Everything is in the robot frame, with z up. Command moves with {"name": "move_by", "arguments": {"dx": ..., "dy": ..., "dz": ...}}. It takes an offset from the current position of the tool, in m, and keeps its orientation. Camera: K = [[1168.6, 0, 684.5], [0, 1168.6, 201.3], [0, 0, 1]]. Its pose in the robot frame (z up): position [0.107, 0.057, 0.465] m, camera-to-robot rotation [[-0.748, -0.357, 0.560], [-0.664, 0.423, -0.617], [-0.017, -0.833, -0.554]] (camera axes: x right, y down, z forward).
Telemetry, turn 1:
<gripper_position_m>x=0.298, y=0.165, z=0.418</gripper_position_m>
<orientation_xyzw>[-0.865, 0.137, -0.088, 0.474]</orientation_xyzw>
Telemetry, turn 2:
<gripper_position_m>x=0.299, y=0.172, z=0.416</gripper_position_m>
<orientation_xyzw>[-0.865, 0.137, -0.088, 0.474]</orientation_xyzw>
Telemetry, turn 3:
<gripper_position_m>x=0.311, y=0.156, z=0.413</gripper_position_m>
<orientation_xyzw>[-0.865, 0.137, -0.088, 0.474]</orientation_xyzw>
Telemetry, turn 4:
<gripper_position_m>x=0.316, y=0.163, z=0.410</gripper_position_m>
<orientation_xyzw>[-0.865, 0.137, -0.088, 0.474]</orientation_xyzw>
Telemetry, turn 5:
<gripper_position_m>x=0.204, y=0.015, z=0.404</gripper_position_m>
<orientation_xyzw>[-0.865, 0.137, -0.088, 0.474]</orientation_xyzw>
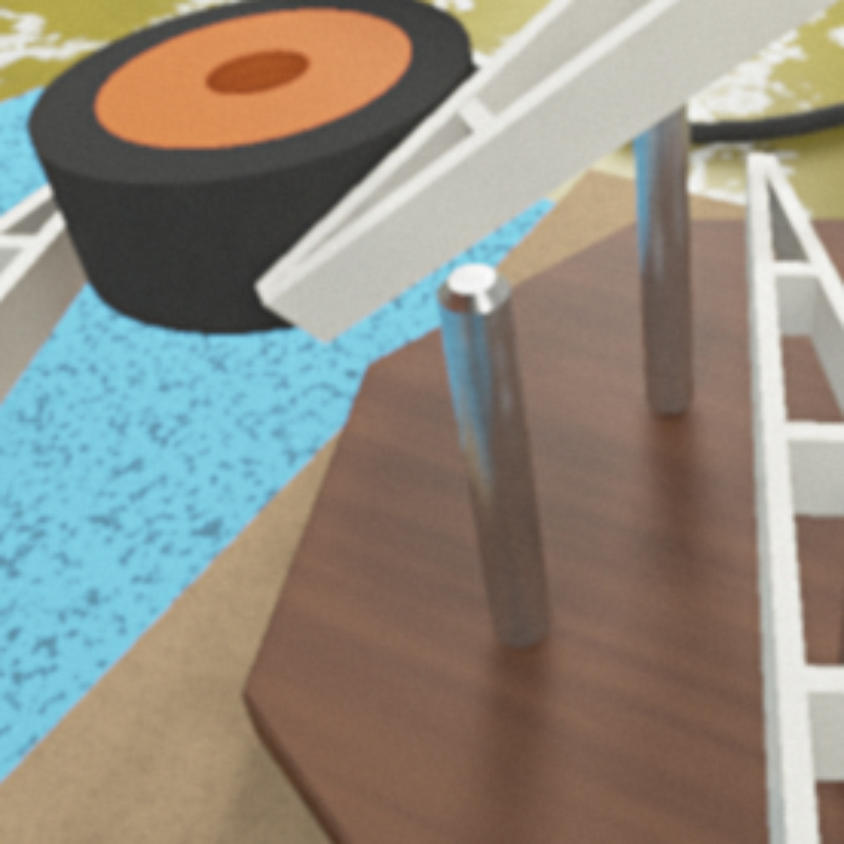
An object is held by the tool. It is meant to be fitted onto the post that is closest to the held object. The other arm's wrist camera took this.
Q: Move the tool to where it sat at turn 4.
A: {"name": "move_by", "arguments": {"dx": 0.112, "dy": 0.148, "dz": 0.006}}
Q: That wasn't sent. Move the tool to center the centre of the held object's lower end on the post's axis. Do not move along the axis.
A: {"name": "move_by", "arguments": {"dx": -0.007, "dy": -0.014, "dz": 0.000}}
